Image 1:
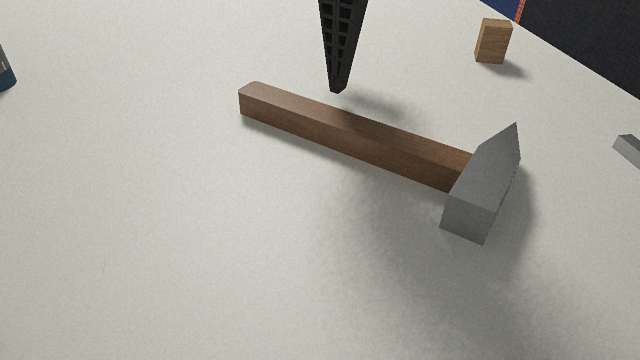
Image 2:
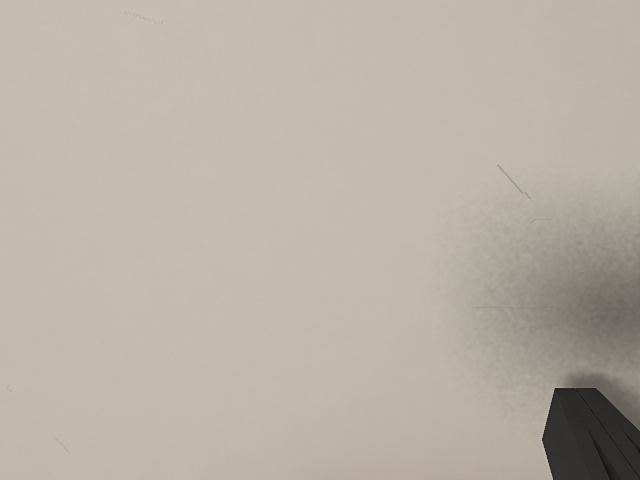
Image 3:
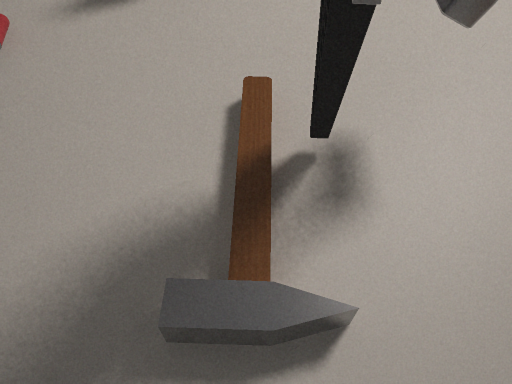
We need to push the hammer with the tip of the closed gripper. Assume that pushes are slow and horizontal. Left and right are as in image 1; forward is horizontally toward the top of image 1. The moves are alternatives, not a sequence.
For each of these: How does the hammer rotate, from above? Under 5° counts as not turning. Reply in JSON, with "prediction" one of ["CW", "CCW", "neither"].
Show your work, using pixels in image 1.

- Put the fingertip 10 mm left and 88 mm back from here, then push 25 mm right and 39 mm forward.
Center of mass: (468, 175)
Path: (327, 150) to (360, 120)
Looking along the push, its line passes 88 mm left of the center of mass.
Pushing on the left turns it clockwise.
Answer: {"prediction": "CW"}

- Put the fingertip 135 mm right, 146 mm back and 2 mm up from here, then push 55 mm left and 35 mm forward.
Center of mass: (468, 175)
Path: (582, 212) to (469, 172)
The line of the push goes through the center of mass.
That leaves almost no lever to turn it.
Answer: {"prediction": "neither"}

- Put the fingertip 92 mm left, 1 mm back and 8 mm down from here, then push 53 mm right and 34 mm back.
Center of mass: (468, 175)
Path: (227, 96) to (289, 119)
The line of the push goes through the center of mass.
That leaves almost no lever to turn it.
Answer: {"prediction": "neither"}

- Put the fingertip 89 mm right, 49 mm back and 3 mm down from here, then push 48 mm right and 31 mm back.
Center of mass: (468, 175)
Path: (458, 125) to (538, 151)
Looking along the push, its line passes 58 mm left of the center of mass.
Pushing on the left turns it clockwise.
Answer: {"prediction": "CW"}

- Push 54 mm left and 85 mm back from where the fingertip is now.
Center of mass: (468, 175)
Path: (338, 89) to (261, 147)
Looking along the push, its line passes 127 mm right of the center of mass.
Pushing on the right turns it counterclockwise.
Answer: {"prediction": "CCW"}
